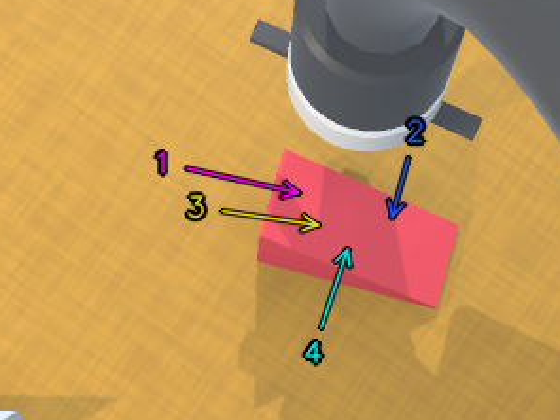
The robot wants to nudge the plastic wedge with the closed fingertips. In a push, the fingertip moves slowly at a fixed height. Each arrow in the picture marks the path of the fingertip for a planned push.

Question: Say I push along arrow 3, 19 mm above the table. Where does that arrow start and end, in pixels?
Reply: From (222, 211) to (317, 225)

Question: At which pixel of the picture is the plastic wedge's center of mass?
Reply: (333, 227)

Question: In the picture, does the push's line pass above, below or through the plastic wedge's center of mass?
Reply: Through it

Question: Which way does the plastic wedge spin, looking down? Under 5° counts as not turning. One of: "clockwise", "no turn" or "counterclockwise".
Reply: no turn
